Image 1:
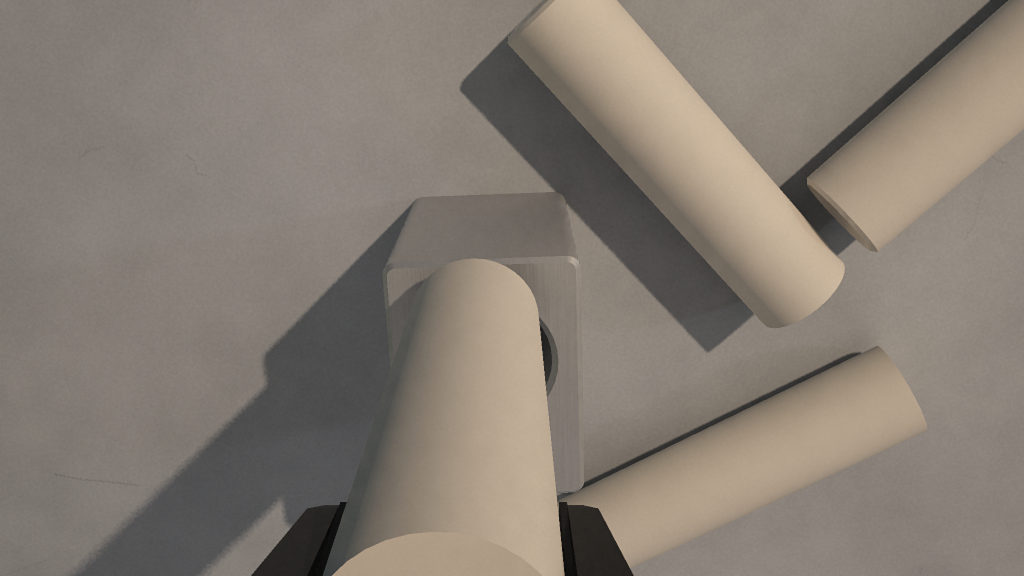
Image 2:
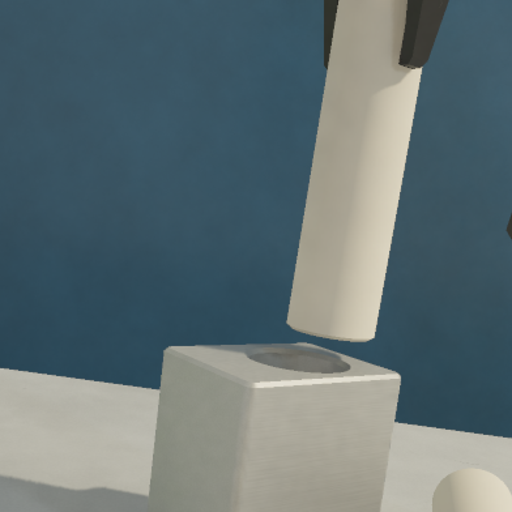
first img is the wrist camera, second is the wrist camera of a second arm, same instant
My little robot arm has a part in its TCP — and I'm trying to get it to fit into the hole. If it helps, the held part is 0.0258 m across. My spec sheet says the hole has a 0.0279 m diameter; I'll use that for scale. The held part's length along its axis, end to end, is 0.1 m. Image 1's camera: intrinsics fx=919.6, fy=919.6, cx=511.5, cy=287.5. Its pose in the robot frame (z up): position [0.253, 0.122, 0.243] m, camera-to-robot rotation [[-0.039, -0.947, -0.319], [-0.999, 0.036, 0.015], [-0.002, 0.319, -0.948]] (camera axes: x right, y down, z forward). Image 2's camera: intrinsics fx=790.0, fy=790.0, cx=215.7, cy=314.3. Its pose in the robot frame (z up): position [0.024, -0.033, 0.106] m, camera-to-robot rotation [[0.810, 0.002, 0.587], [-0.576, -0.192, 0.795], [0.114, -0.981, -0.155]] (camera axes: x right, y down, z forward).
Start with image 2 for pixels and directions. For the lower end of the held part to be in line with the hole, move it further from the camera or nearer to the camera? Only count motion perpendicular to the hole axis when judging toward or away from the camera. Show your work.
Image 2: tip at (329, 332), hole at (297, 359)
Image 1: tip at (474, 319), hole at (487, 363)
Let g be the gap along the axis, d the offset away from image 2's camera, and s the offset to the right in image 2
s ≈ 8.2 mm
In image 2 it looks 9.2 mm out along the axis: 0.98 g + 0.2 d = 9.2
In image 1 it looks -3.1 mm across the axis (right is positive): -0.79 d + 0.61 s = -3.1
Solving: g = 7.3 mm, d = 10.3 mm
So: Nearer
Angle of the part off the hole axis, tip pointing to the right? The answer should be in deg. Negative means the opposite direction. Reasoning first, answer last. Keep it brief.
Tip at (329, 332)
50 mm back along its center line: (358, 162)
If it were straight, that would be at (353, 161)
The difference has a component of 5.1 px to the right
At about 3.54 px/mm, that's 5.1 / 3.54 = 1.4 mm
Its back end leans asin(1.4 / 50) = 2° that way, so its tip points to the left
So: -2
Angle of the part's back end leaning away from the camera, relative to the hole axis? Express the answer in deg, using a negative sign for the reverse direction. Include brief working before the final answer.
If it were straight, the part would be seen about 81° from end-on
It's seen about 82° from end-on
Its back end leans 82 - 81 = 1° further from the camera, so its tip points nearer to the camera
So: 1
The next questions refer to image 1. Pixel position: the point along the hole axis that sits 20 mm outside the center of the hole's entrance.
(484, 404)
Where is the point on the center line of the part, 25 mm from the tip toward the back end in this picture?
(469, 364)
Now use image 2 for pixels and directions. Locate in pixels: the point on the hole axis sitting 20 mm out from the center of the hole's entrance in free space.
(306, 290)
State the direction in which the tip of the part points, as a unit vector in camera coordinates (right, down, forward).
[-0.15, 0.98, 0.14]
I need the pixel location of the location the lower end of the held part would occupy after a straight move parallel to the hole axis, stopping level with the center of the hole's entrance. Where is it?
(326, 357)
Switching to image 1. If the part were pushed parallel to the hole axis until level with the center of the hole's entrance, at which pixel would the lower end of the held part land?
(476, 306)
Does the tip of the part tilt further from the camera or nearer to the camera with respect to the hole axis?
Further
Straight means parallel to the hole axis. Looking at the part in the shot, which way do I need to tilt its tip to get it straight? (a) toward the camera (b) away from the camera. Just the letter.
a
